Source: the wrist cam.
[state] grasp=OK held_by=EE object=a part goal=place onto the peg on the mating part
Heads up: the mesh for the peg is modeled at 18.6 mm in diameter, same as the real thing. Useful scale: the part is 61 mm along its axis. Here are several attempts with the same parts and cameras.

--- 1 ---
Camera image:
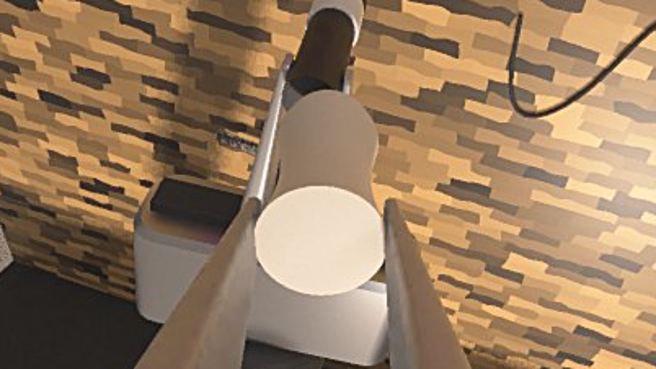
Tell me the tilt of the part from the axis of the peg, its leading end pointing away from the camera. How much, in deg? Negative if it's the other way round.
11
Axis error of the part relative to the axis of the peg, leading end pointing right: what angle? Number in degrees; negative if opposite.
-4
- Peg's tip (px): (309, 101)

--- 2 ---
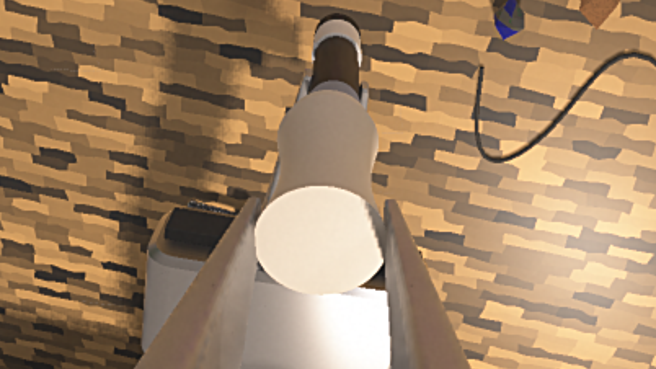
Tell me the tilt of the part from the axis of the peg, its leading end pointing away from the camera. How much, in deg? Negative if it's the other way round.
0
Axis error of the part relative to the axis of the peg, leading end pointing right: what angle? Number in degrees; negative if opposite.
0
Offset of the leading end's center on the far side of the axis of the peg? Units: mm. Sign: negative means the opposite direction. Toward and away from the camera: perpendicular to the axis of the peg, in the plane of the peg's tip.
-2.9
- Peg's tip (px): (333, 105)

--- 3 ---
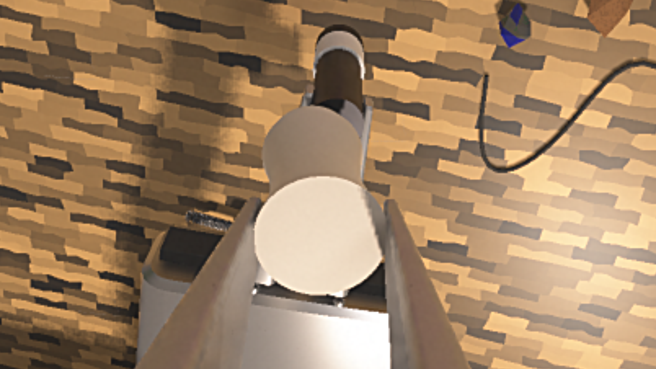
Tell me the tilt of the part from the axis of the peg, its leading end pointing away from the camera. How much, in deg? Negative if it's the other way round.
7
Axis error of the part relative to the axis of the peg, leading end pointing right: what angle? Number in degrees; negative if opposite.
-5
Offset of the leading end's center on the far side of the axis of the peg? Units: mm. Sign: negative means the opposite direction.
1.7
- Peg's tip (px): (336, 124)

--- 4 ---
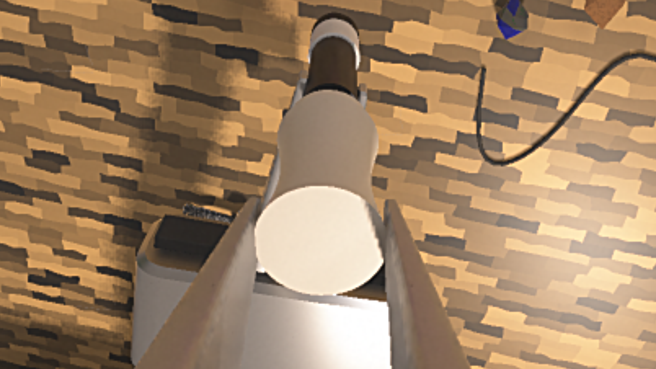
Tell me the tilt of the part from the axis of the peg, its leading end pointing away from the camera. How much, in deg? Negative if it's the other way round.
0
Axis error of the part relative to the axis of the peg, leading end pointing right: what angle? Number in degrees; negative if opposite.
0
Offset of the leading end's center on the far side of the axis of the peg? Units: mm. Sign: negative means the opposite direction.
0.0
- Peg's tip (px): (330, 109)

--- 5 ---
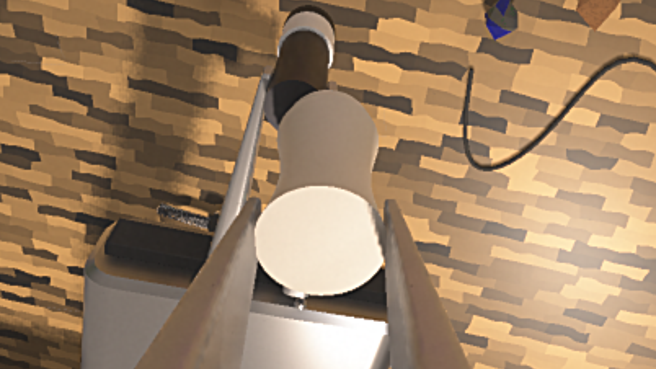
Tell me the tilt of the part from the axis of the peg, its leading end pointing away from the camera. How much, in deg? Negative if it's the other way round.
0
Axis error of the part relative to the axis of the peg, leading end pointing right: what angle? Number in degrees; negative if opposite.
0
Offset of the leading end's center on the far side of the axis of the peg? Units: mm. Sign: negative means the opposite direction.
5.3
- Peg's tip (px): (294, 108)

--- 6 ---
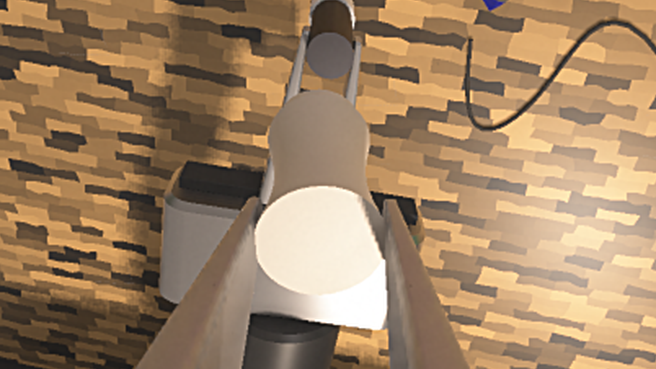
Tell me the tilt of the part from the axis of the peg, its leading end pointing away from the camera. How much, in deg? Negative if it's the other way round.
0
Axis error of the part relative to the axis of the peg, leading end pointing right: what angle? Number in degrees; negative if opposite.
-2
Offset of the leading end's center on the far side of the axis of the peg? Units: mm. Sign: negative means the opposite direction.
4.1
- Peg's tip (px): (330, 56)

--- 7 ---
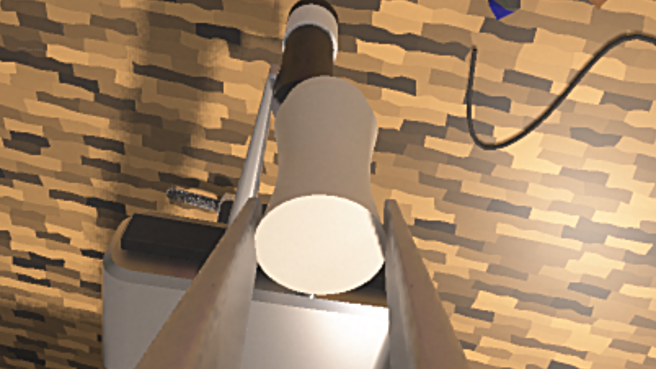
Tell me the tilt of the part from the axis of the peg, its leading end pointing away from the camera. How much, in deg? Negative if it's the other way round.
-3
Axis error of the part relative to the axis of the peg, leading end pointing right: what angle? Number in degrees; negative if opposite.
-1
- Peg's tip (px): (301, 108)

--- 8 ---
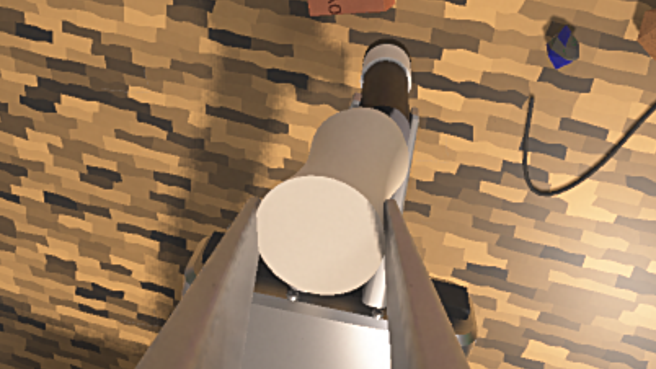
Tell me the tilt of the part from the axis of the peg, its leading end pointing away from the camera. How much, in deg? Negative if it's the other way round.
4
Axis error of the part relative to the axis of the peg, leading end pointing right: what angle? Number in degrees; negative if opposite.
7
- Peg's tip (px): (382, 131)
